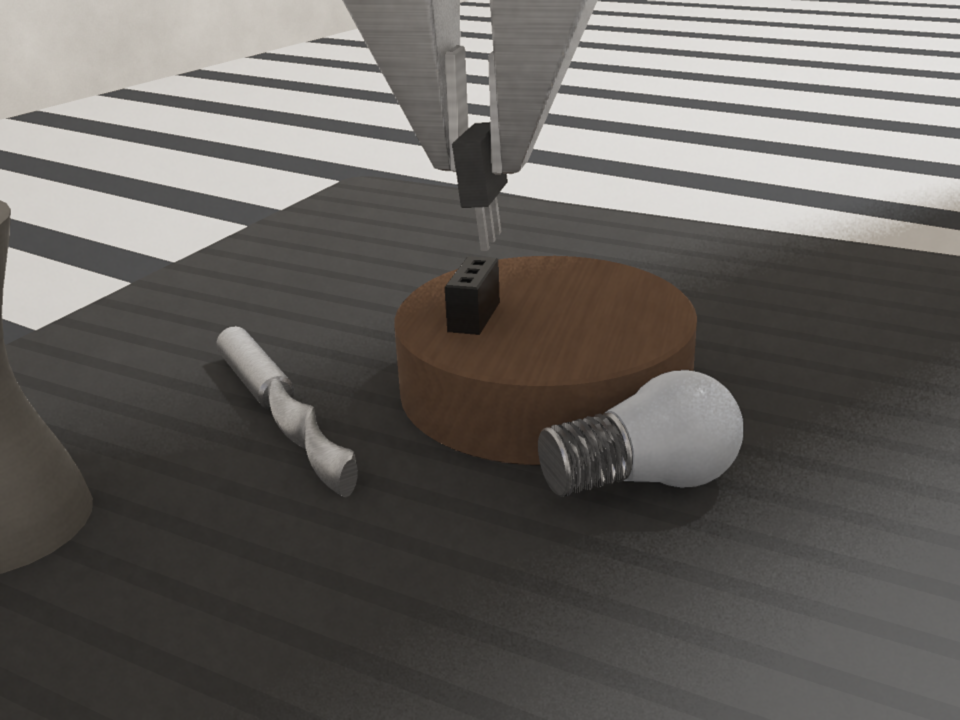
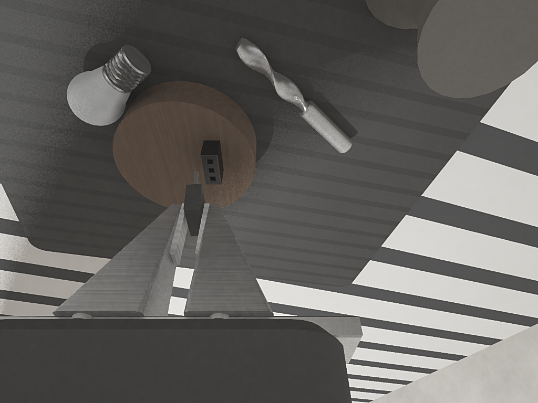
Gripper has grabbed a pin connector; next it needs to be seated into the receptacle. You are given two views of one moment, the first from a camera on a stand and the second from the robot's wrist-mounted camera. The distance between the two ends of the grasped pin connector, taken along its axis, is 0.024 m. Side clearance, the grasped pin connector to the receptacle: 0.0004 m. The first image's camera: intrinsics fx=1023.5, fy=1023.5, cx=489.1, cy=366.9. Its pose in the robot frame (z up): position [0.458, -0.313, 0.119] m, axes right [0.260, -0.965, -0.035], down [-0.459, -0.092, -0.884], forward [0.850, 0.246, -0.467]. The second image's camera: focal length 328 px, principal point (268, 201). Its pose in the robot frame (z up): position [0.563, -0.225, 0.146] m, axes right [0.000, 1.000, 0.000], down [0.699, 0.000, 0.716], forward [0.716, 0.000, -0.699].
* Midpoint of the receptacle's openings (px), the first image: (472, 271)
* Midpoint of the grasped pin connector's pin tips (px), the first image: (491, 241)
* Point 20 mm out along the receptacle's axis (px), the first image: (468, 184)
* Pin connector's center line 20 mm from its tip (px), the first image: (479, 151)
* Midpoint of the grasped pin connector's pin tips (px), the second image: (198, 181)
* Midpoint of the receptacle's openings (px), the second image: (211, 170)
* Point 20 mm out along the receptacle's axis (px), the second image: (205, 202)
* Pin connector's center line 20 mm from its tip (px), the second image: (195, 215)
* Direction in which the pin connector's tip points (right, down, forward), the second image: [-0.10, -0.72, 0.69]
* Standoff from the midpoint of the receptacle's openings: 7 mm
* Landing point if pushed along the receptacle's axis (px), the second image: (200, 170)
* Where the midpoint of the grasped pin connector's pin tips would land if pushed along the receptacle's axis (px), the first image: (492, 272)
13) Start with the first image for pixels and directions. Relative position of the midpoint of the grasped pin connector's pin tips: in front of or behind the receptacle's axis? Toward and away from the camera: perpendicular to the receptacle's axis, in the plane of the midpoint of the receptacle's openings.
In front
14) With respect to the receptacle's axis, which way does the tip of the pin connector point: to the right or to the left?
Right
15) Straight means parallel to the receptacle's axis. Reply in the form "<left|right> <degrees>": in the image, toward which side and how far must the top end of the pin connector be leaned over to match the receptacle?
right 5
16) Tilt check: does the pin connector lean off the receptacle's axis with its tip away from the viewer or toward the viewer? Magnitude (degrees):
Toward, 2°
